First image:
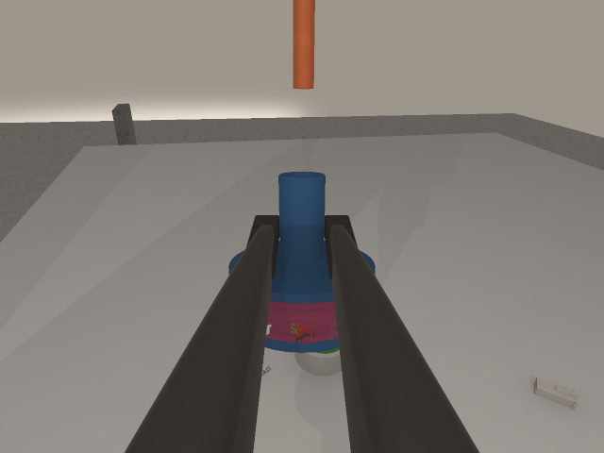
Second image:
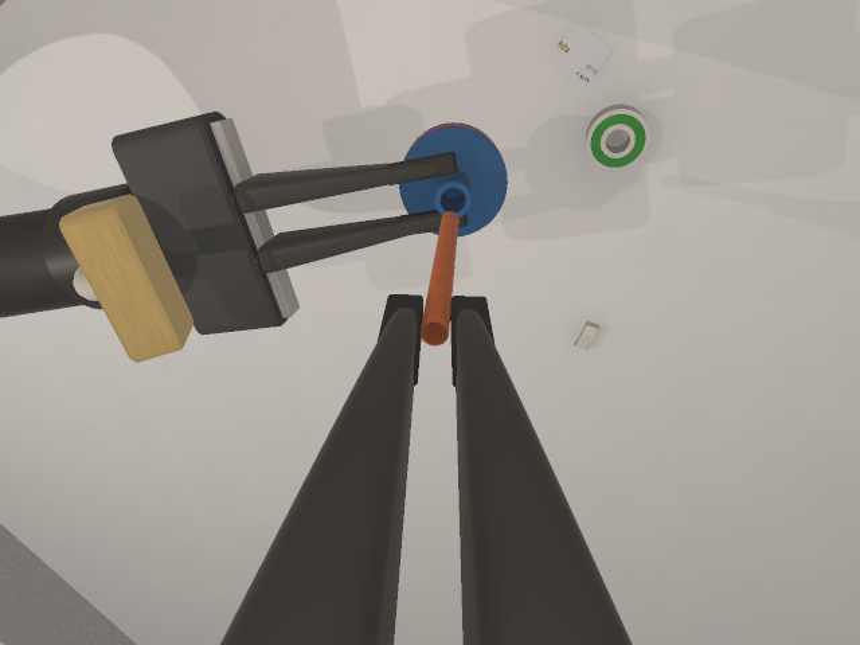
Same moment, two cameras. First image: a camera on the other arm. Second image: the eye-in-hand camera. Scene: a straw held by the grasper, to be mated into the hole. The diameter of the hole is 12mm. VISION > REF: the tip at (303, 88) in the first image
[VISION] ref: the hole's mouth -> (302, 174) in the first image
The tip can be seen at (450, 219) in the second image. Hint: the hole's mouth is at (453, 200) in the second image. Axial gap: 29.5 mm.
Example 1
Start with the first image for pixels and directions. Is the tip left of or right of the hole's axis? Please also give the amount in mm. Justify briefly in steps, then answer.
Tip at (303, 88), hole at (302, 174)
Gap along the axis ≈ 29.5 mm
Pushed straight in, it lands at (303, 175)
Its miss has a component of 1.4 px right
Scale that way ≈ 2.74 px/mm
Offset = 1.4 / 2.74 = 0.5 mm
Answer: Right, 0.5 mm

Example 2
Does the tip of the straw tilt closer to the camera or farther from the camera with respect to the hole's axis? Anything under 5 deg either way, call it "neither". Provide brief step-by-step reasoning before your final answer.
Tip at (303, 88)
20 mm back along its center line: (303, 22)
If it were straight, that would be at (303, 23)
The difference has a component of 0.6 px closer to the camera
At about 0.78 px/mm, that's 0.6 / 0.78 = 0.8 mm
Its tail end leans asin(0.8 / 20) = 2° that way, so its tip points farther from the camera
Answer: neither

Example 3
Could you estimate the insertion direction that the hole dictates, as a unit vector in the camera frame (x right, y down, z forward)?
[0.00, 0.96, 0.28]

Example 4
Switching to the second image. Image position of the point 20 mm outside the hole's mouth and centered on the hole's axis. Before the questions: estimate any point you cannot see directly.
(453, 211)

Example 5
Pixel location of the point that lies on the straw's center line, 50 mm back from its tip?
(444, 263)

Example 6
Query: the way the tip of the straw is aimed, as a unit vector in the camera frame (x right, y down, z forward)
[0.07, -0.46, 0.89]

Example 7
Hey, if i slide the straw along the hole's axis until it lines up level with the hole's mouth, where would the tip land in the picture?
(450, 202)
